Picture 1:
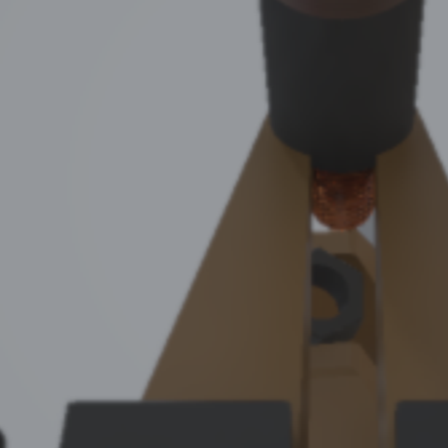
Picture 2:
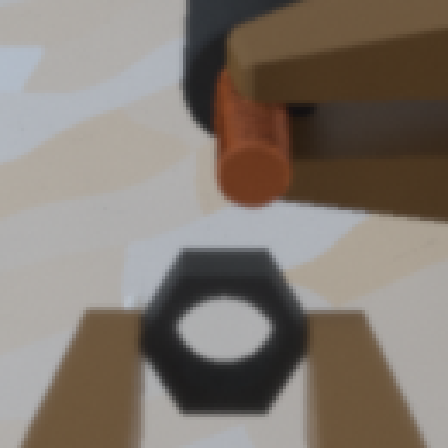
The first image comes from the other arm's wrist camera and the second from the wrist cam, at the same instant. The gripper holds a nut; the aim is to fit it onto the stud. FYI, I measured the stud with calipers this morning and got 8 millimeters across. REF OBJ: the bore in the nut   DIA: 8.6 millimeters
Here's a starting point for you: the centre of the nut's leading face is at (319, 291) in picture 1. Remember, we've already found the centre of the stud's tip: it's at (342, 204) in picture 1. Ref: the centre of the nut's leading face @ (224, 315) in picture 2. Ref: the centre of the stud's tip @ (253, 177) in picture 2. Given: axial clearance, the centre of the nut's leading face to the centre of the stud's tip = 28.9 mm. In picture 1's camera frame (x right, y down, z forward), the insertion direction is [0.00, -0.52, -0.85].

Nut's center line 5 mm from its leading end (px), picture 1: (312, 306)
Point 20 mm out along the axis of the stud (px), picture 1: (342, 280)
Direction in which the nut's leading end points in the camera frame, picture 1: [0.23, -0.51, -0.83]
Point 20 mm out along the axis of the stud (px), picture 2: (254, 288)
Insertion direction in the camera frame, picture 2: [0.01, -0.64, 0.77]
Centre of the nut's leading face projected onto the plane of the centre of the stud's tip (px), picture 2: (226, 150)
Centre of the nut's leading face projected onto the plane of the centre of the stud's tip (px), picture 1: (316, 185)
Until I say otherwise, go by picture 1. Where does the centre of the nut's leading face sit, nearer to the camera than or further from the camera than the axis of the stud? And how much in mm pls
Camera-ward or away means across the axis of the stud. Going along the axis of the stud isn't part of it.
Further, 2.8 mm
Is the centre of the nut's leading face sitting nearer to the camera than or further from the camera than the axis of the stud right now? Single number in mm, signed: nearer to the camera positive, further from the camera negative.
-2.8
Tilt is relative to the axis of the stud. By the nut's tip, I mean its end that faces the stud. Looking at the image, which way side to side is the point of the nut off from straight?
Right
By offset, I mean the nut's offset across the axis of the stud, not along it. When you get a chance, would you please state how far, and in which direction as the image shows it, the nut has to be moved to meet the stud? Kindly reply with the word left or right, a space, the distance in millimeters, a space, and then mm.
right 3.1 mm
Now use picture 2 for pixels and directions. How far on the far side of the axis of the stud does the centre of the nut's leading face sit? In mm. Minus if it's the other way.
-3.2
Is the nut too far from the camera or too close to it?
Too close to the camera, by 3.2 mm.
